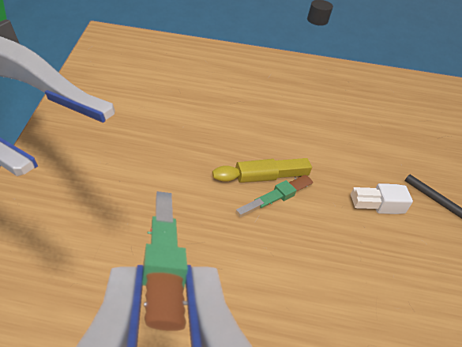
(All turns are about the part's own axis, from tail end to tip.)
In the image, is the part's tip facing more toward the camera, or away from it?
Away
